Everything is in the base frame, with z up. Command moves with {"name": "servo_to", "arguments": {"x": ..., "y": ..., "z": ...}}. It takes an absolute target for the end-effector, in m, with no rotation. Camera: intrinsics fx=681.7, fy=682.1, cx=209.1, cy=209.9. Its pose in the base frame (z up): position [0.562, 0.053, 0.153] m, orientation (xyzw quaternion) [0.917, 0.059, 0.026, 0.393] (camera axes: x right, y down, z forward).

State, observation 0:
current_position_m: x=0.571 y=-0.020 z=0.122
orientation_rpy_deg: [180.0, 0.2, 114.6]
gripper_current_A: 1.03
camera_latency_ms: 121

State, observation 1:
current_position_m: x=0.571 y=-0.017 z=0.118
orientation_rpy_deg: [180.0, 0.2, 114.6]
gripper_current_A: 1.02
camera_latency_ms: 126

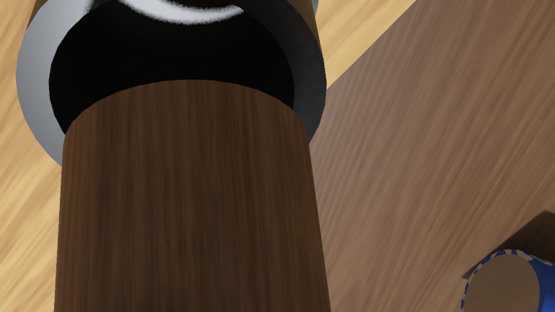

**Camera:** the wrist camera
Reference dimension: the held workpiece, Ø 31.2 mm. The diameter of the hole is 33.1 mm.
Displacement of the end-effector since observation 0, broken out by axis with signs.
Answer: x=0.000 y=0.003 z=-0.004
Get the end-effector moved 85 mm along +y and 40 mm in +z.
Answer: {"name": "servo_to", "arguments": {"x": 0.571, "y": 0.068, "z": 0.158}}
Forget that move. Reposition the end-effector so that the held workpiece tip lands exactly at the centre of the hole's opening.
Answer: {"name": "servo_to", "arguments": {"x": 0.569, "y": -0.015, "z": 0.109}}
